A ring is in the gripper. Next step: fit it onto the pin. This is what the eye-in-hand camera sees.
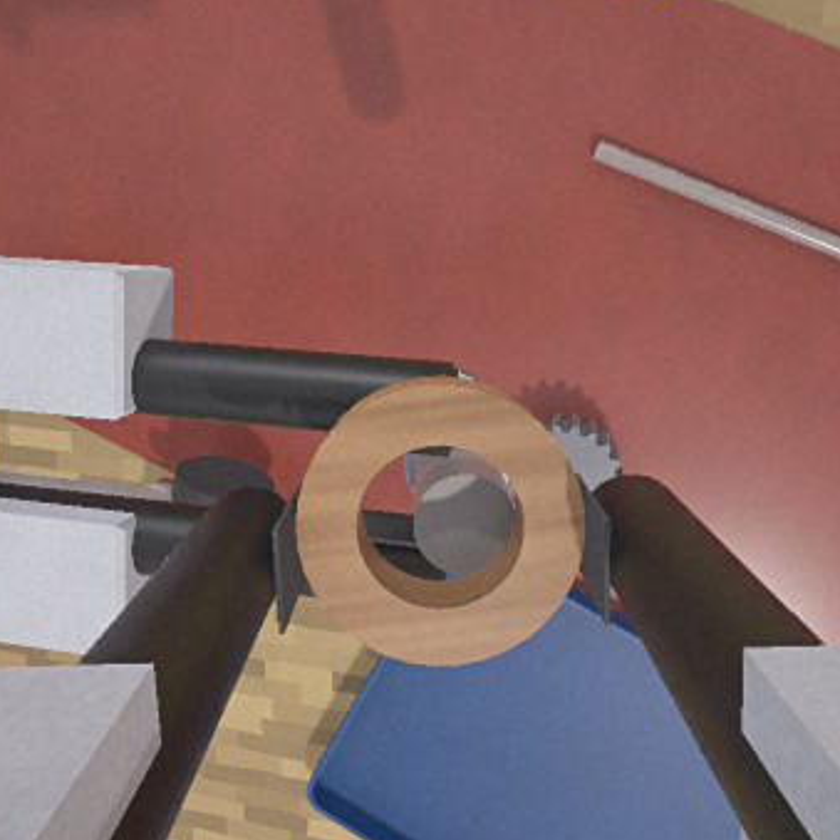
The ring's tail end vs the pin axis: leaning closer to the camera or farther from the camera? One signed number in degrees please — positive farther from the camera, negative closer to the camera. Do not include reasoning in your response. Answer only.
-1

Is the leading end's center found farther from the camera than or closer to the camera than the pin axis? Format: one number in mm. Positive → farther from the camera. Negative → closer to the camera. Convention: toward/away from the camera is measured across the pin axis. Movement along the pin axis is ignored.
-3.3

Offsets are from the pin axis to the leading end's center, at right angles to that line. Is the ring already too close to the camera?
Yes
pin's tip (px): [465, 525]
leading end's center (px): [438, 506]
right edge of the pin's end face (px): [517, 521]
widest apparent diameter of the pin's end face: 104 px
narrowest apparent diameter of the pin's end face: 100 px
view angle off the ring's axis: 16°
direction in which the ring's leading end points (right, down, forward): [0.02, -0.11, 0.99]
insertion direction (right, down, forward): [0.03, -0.13, 0.99]
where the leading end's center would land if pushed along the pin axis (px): [438, 503]
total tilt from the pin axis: 2°
